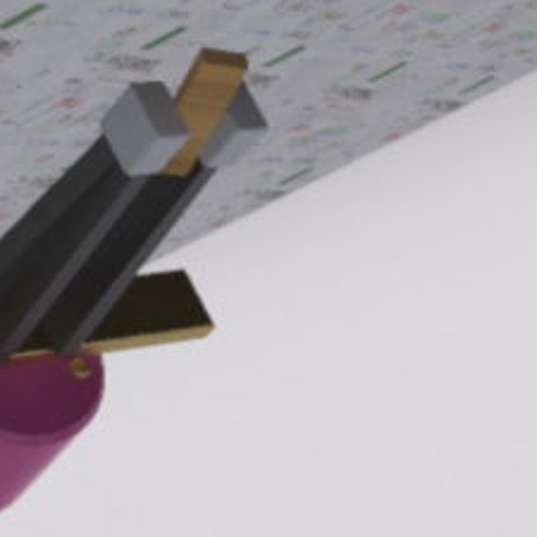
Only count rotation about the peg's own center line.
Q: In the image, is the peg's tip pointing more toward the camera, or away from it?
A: Toward

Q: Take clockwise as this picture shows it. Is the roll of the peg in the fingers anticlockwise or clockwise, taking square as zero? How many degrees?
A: Clockwise, 23.3°

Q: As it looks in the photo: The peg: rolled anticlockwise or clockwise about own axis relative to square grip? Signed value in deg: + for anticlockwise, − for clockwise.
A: -23.3

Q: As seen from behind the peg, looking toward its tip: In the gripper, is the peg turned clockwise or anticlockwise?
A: Anticlockwise
